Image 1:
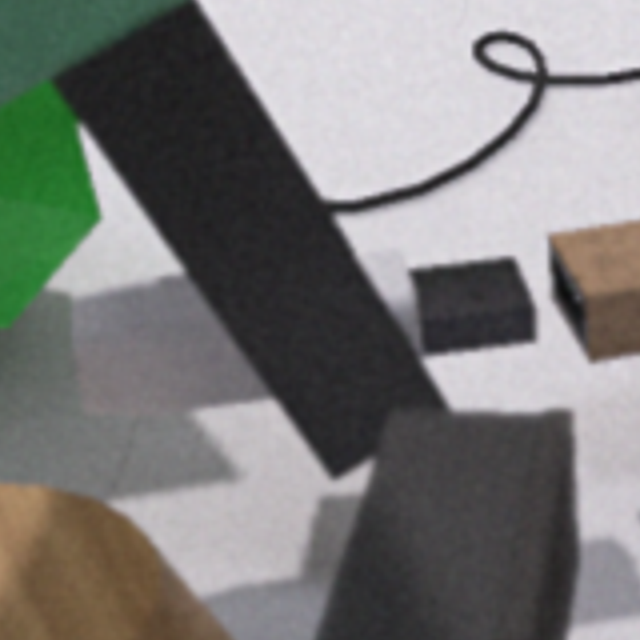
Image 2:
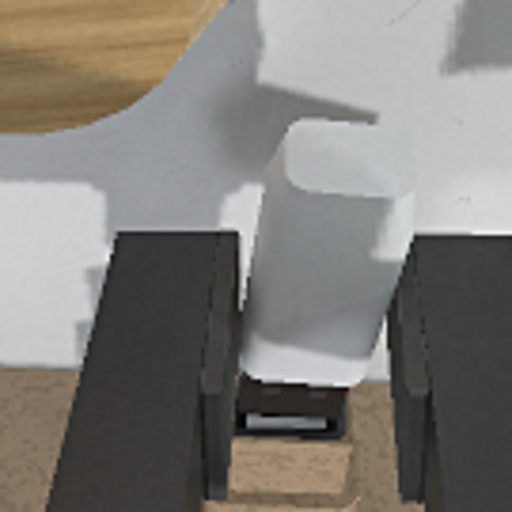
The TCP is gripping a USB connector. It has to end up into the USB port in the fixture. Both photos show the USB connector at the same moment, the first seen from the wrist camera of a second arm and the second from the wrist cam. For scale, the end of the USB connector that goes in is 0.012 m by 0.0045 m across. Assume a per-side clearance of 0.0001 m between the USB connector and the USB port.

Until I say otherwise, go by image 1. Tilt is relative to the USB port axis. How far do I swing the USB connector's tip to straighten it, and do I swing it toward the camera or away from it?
3°, away from the camera
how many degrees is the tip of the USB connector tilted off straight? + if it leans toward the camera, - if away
+3°
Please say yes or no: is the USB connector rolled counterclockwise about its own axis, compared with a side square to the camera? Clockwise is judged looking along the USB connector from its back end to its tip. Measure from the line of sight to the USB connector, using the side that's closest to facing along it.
No
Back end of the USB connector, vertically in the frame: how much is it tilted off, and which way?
2°, up
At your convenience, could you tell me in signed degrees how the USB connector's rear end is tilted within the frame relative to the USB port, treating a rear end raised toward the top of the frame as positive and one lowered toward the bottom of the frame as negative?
+2°
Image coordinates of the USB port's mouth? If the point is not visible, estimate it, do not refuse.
(568, 297)
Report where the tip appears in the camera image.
(527, 298)
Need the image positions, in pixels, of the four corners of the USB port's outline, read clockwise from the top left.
(551, 252), (583, 303), (585, 344), (553, 292)
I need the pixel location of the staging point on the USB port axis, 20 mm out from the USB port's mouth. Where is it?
(378, 329)
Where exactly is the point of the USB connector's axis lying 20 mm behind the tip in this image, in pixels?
(332, 322)
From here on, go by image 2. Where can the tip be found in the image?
(289, 399)
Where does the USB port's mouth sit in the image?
(286, 412)
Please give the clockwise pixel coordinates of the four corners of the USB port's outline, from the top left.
(236, 392), (337, 397), (337, 432), (234, 428)
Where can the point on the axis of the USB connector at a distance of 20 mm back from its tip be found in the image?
(312, 305)
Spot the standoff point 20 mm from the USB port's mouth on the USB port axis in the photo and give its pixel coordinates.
(296, 321)
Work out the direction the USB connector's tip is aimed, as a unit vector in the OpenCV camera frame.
[-0.13, 0.60, 0.79]
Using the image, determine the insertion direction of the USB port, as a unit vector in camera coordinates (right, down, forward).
[-0.06, 0.61, 0.79]
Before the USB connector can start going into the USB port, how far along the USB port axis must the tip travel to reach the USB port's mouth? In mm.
4.4 mm
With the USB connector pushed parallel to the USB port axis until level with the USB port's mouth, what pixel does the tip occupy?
(287, 417)
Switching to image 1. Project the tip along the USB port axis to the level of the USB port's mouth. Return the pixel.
(567, 291)
